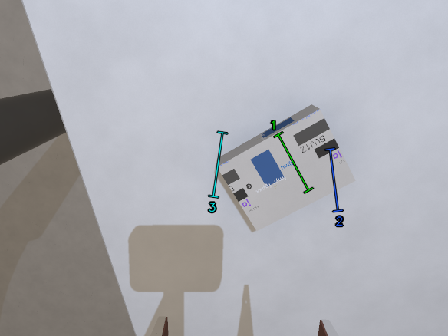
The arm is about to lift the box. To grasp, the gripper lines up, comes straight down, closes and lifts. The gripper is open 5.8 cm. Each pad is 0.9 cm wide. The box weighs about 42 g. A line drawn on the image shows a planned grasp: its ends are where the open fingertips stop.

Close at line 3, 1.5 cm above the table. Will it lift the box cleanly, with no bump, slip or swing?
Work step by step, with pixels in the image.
Open fingertips: (213, 196) and (222, 132)
Way in: clear.
The fingers overlap it by 1.2 cm from their tips.
They meet a corner or a slope.
That's too steep for friction to hold.
Answer: No
